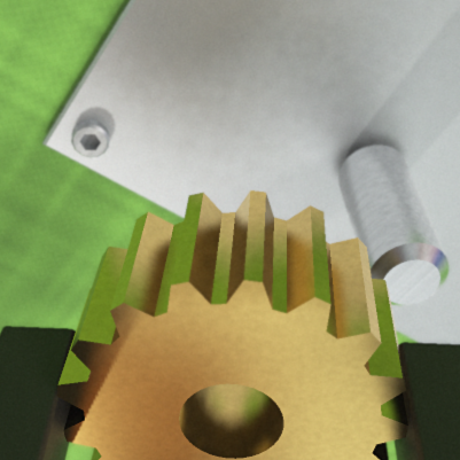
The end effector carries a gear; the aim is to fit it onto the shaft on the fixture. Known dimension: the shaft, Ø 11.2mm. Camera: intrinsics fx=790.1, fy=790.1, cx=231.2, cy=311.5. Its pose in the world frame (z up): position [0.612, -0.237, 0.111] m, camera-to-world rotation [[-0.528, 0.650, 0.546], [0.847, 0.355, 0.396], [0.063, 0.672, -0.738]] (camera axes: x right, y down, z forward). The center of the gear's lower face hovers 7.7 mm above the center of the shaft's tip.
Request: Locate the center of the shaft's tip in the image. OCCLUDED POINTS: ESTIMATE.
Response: [411, 282]

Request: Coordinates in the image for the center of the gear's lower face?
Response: [238, 323]

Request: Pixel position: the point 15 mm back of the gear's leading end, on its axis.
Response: [232, 406]

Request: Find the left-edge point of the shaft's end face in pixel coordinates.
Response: [382, 289]

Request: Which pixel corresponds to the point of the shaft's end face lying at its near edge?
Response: [408, 261]

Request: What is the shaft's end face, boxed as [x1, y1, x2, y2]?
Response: [382, 260, 440, 304]

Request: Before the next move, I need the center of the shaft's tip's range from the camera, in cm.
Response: 11.0 cm

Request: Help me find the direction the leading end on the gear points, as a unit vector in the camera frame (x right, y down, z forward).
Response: [0.05, -0.61, 0.79]

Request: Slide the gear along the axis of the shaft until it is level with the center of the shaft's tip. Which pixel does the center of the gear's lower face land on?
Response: [234, 284]

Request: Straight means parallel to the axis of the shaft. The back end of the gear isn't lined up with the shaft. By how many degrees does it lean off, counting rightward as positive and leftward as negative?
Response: -5°

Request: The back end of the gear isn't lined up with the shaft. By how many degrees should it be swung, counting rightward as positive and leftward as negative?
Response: +5°

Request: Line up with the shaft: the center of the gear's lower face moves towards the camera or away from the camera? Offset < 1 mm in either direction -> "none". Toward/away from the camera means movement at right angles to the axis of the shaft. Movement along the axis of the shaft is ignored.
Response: Away

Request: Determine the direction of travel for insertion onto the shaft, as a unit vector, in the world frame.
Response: [0.00, 0.00, -1.00]

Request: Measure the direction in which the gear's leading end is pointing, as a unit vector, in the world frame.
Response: [0.01, 0.14, -0.99]

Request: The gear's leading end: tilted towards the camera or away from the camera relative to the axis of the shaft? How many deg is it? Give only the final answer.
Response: Away, 6°

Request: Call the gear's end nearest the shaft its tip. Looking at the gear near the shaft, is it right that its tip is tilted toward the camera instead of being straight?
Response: No

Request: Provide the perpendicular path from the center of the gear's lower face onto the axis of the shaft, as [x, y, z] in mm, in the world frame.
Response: [-11.9, 21.0, 0.0]
